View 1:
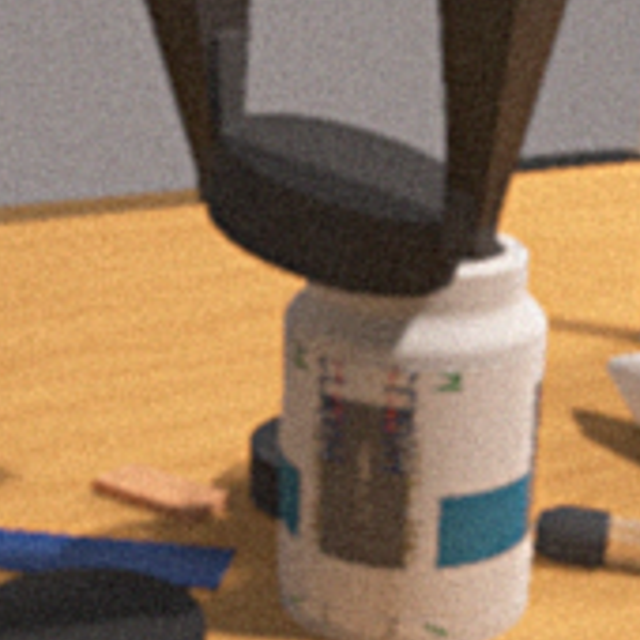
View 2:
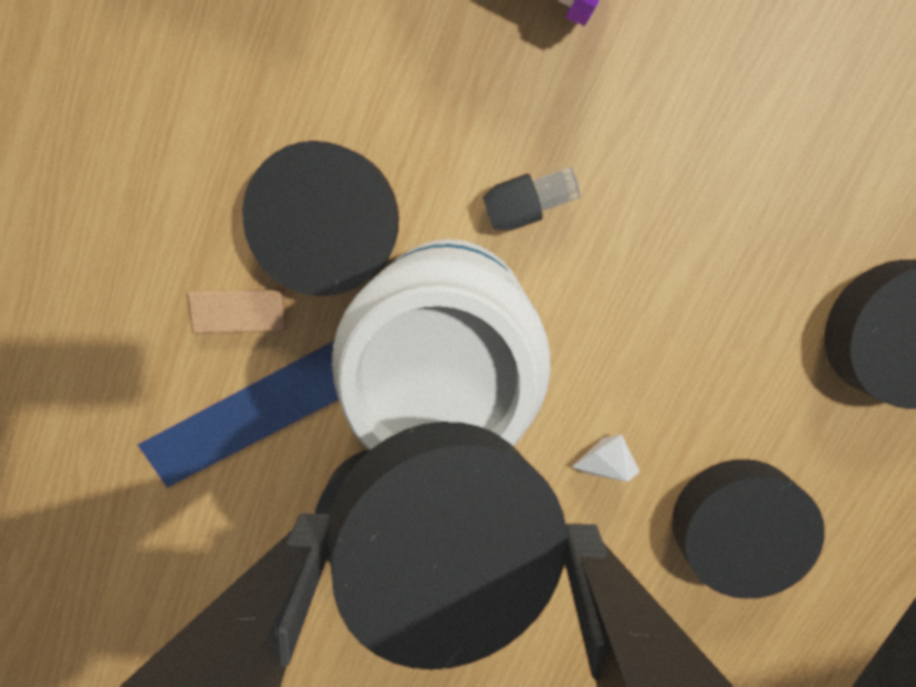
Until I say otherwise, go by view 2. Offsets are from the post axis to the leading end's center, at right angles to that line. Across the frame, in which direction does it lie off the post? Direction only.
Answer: right
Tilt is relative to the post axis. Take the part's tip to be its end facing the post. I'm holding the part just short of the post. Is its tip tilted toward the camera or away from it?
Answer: Away from the camera.
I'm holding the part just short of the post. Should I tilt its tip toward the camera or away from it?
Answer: Toward the camera.
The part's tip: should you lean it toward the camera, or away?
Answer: toward
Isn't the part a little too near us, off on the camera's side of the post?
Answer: No
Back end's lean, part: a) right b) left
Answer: a
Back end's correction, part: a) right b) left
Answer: b
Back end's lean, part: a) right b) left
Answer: a
